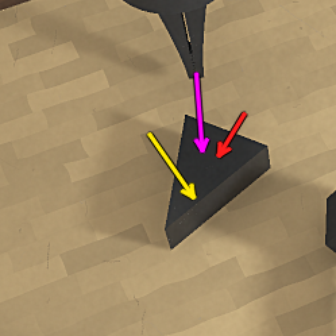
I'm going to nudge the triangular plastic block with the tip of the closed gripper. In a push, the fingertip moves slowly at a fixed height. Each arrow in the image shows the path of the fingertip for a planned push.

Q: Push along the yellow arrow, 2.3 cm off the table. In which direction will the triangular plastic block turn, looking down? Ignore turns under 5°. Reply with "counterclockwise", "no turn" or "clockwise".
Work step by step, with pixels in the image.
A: The push goes from (149, 134) to (193, 197).
In the image, it goes mostly down.
The center of mass is at (208, 173). Projected to the push's height, it's at (207, 166).
The push's line passes left of the center of mass.
Pushing down, left of the center of mass, turns it counterclockwise.
Answer: counterclockwise
